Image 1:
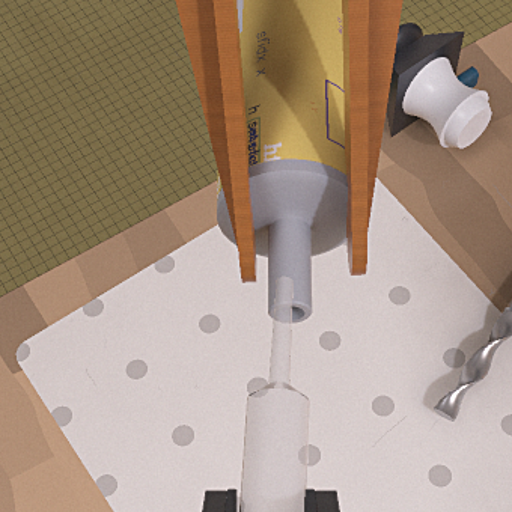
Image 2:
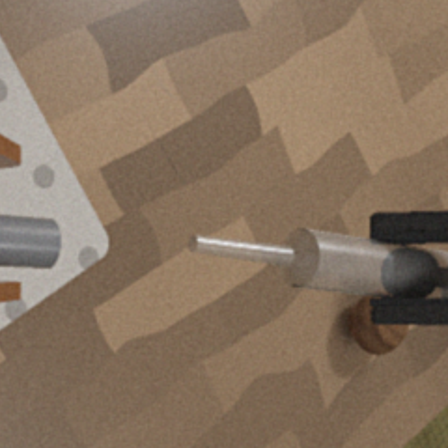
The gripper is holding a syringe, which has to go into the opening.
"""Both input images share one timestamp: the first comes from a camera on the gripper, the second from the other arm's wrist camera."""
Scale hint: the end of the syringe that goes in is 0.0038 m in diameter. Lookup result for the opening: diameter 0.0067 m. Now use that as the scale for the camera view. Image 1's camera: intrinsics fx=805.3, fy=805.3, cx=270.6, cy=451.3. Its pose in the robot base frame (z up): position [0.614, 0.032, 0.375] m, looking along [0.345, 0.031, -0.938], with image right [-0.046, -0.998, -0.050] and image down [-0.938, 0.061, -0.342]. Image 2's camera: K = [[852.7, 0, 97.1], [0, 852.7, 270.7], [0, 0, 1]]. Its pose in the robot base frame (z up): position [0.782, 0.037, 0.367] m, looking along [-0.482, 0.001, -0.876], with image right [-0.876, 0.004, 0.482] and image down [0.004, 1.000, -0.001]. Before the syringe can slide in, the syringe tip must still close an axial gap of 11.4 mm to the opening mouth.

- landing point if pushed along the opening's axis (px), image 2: (137, 239)
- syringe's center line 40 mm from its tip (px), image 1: (273, 485)
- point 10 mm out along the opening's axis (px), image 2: (94, 246)
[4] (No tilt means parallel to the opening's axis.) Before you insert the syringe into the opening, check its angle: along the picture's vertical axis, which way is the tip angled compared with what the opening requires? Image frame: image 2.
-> Up
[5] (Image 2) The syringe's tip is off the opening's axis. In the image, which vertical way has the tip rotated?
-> Up
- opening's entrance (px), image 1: (290, 313)
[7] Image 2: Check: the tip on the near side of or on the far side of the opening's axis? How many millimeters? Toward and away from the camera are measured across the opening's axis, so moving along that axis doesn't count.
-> near side, 33 mm
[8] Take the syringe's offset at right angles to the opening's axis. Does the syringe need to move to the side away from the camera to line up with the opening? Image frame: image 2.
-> Yes
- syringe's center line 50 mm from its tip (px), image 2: (393, 270)
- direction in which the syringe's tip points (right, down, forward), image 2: [-0.87, -0.10, -0.49]
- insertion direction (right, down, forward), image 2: [-0.87, -0.04, -0.49]
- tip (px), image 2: (193, 243)
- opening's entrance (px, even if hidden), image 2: (50, 243)
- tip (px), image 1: (284, 281)
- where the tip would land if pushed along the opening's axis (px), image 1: (284, 229)
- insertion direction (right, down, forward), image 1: [0.00, -0.94, 0.33]
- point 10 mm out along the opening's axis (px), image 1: (290, 352)
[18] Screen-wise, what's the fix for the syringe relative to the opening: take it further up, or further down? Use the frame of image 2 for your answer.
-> Take it further down on the screen.
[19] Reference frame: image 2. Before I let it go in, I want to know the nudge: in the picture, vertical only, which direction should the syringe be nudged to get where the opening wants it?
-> Down
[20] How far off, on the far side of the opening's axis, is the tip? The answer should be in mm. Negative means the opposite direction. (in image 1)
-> -33
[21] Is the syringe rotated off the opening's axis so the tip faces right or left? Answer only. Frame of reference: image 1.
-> right
